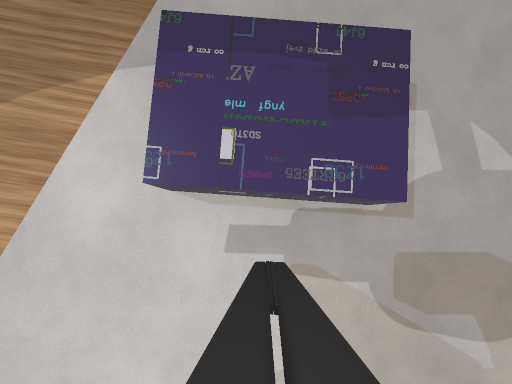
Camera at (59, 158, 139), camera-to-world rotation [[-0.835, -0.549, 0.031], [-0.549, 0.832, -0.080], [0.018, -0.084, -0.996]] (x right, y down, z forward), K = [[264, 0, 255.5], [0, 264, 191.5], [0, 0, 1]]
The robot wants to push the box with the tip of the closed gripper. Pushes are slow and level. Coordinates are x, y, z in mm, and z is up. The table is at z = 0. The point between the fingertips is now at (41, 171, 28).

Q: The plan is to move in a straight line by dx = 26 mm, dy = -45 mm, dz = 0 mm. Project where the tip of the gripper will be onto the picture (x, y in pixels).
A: (276, 143)

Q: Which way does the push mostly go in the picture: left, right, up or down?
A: up

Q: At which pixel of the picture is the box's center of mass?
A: (277, 119)

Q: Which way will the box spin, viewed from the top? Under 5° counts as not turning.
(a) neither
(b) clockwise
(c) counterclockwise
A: a

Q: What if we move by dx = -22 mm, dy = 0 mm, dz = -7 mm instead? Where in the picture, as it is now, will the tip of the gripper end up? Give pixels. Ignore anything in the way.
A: (309, 289)

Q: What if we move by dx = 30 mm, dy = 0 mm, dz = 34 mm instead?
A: (190, 230)

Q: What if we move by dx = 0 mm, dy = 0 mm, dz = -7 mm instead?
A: (268, 262)

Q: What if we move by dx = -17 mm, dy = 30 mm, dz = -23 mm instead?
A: (261, 327)

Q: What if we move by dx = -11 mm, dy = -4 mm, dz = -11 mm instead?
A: (292, 265)
